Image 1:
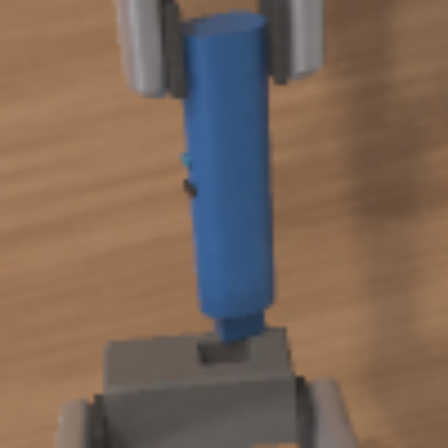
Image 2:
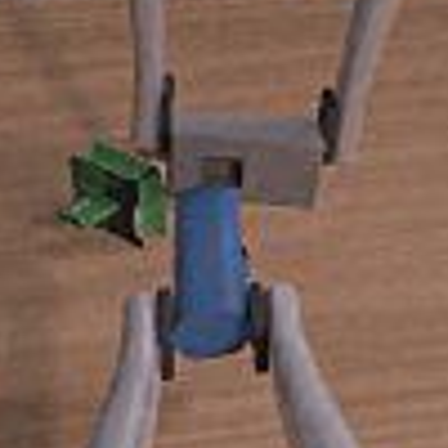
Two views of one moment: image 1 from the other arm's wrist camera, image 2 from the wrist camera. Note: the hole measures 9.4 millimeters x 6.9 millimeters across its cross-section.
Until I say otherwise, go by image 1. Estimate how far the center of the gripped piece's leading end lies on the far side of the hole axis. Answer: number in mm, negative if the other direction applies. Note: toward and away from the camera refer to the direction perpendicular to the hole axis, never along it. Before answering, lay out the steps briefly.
Image 1: tip at (239, 331), hole at (225, 351)
Image 2: tip at (206, 195), hole at (221, 172)
Let g be the gap along the axis, d the offset away from image 1's camera, and s the offset to the right in image 1
s ≈ 2.7 mm
In image 1 it looks 3.5 mm out along the axis: 0.82 g + 0.58 d = 3.5
In image 2 it looks 4.7 mm out along the axis: 0.4 g + 0.89 d - 0.2 s = 4.7
Solving: g = 0.2 mm, d = 5.8 mm
=> 5.8
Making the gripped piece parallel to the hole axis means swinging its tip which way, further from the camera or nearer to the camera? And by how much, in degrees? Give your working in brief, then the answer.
Tip at (239, 331)
50 mm back along its center line: (223, 69)
If it were straight, that would be at (223, 71)
The difference has a component of 2.0 px further from the camera
At about 2.41 px/mm, that's 2.0 / 2.41 = 0.8 mm
Its tail end leans asin(0.8 / 50) = 1° that way, so its tip points nearer to the camera
=> further, 1 degree
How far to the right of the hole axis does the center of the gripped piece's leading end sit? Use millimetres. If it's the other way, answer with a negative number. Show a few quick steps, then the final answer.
Tip at (239, 331), hole at (225, 351)
Gap along the axis ≈ 0.2 mm
Pushed straight in, it lands at (239, 332)
Its miss has a component of 14.8 px to the right
Scale that way ≈ 5.49 px/mm
Offset = 14.8 / 5.49 = 2.7 mm
=> 2.7
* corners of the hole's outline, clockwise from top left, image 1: (198, 342), (249, 338), (253, 360), (200, 364)
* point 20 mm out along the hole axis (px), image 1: (218, 255)
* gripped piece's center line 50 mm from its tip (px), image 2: (211, 314)
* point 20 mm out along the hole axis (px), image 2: (225, 212)
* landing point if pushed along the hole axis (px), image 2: (206, 195)
